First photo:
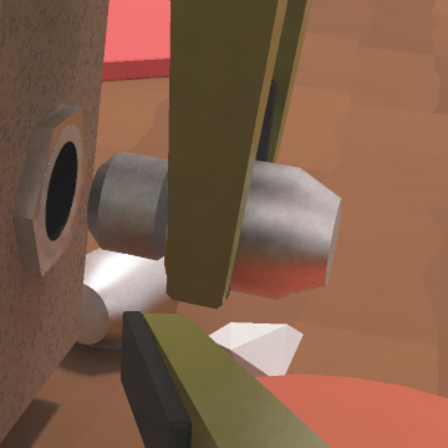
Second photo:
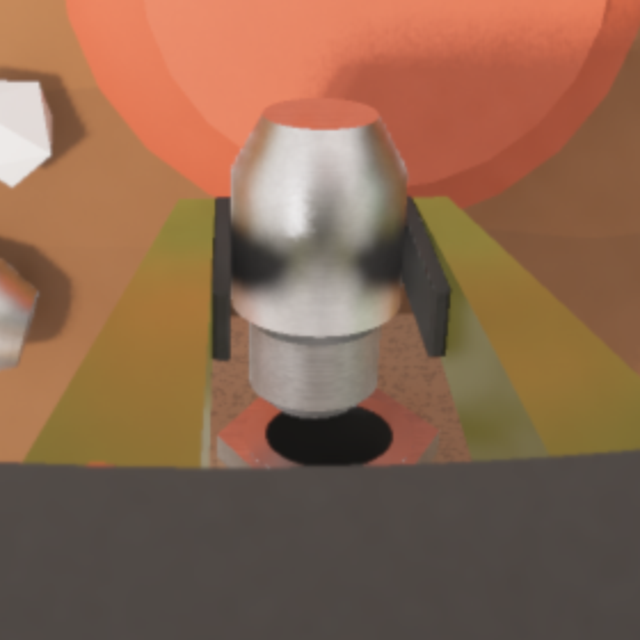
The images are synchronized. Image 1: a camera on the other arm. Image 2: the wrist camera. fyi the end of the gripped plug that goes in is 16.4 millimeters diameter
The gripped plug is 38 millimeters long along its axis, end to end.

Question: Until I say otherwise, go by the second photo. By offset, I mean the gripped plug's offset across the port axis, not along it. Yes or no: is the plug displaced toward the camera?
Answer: No
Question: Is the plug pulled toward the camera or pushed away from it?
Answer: pushed
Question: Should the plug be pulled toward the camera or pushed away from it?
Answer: pulled
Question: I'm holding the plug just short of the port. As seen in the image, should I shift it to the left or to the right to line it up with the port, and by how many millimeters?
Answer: To the right, 2.3 mm
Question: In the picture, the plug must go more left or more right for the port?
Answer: More right
